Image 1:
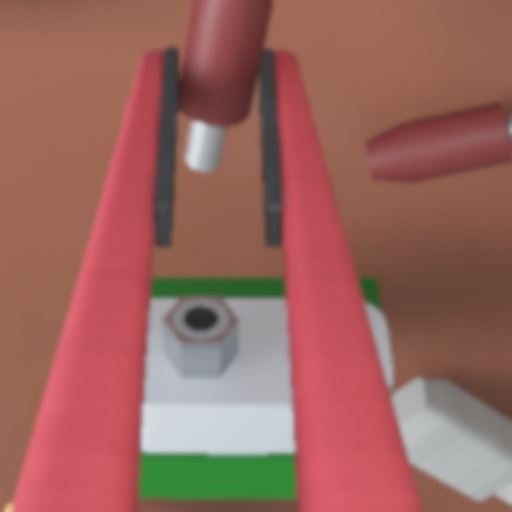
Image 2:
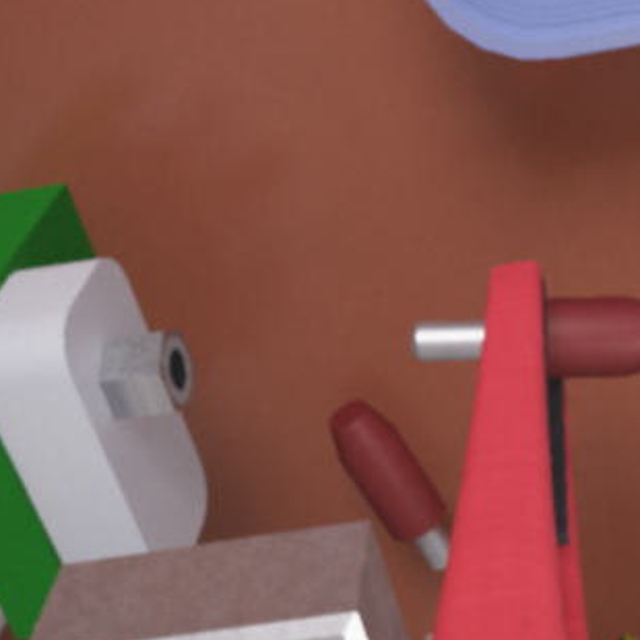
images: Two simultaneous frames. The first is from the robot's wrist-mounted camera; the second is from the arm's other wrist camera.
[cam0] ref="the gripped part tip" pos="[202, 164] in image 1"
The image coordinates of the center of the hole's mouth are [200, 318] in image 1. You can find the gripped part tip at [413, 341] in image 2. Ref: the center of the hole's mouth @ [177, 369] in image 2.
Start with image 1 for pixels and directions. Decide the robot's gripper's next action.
Swing the gripped part's rear end 9° left and 2° to the near side, pivoting on its leading end. Then push it straight in.
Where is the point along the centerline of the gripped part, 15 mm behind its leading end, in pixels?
[217, 82]
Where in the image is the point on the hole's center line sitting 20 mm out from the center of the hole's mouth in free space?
[199, 232]
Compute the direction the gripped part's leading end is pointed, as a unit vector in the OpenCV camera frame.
[-0.16, 0.84, 0.52]
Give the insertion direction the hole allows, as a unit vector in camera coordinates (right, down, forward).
[0.00, 0.83, 0.56]
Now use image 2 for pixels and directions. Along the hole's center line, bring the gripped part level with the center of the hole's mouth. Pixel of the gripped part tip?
[178, 373]
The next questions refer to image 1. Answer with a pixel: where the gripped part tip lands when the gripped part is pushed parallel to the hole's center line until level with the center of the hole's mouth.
[203, 320]
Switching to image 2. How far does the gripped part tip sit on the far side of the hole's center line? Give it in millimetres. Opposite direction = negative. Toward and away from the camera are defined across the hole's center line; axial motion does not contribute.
-0.1
